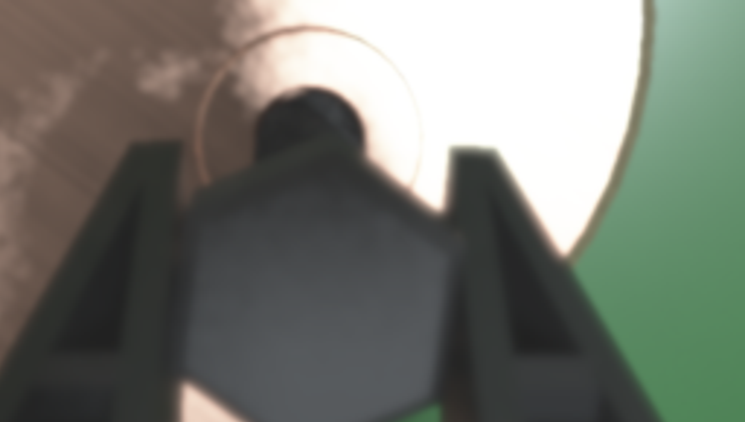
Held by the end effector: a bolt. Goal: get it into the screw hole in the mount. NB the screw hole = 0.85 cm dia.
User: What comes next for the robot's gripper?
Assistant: It's lined up and straight, so push it straight in.
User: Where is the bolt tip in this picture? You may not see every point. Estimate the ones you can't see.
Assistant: (310, 145)
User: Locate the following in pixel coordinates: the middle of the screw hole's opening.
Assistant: (310, 141)
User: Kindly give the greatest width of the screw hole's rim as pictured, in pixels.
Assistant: 115 px
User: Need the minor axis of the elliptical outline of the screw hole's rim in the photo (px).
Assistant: 113 px
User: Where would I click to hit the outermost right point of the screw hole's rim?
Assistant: (367, 141)
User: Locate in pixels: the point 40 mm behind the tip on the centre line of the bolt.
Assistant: (314, 264)
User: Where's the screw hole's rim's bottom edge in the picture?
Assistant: (310, 198)
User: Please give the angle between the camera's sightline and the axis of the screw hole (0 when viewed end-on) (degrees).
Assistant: 8.4°
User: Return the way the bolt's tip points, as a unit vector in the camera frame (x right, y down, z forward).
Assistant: [-0.02, -0.12, 0.99]
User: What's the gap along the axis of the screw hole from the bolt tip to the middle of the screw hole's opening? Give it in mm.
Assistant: Can't tell exactly when looking along the axis: about 0 to 6 mm. A side view would help.
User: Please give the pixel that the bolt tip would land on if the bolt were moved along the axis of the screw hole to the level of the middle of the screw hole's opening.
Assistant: (310, 142)
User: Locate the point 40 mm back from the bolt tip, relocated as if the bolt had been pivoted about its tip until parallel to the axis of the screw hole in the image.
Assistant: (318, 263)
